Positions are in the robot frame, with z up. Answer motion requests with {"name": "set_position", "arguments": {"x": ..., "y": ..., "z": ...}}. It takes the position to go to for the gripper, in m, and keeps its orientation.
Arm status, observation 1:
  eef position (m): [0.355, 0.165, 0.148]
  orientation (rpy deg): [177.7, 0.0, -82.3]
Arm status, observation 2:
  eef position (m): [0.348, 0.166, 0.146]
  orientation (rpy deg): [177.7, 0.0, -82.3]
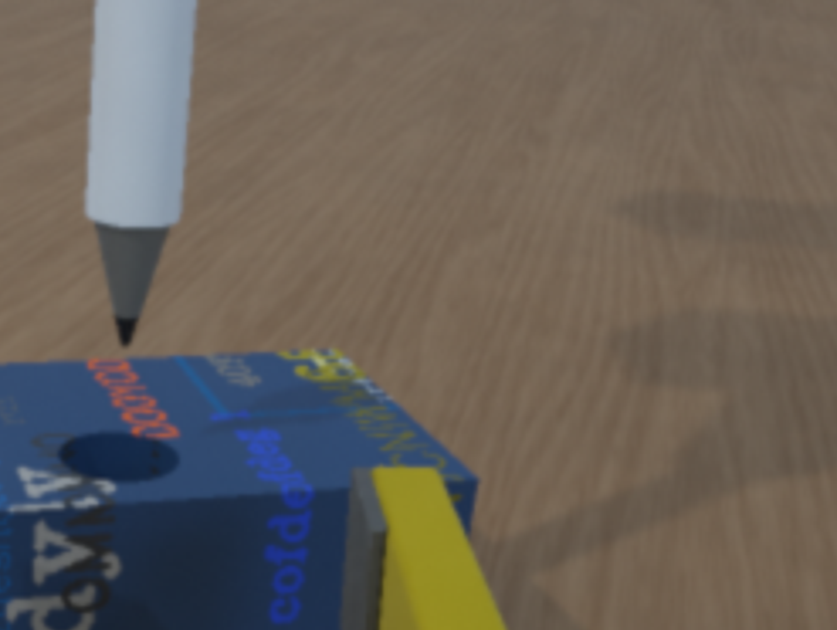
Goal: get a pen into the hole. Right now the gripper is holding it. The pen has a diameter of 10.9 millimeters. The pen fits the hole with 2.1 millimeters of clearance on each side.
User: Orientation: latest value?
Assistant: [177.7, 0.0, -82.3]

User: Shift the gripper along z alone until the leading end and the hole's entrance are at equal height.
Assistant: {"name": "set_position", "arguments": {"x": 0.348, "y": 0.166, "z": 0.131}}

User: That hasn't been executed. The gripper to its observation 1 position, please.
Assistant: {"name": "set_position", "arguments": {"x": 0.355, "y": 0.165, "z": 0.148}}

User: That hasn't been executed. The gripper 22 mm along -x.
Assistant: {"name": "set_position", "arguments": {"x": 0.326, "y": 0.166, "z": 0.146}}
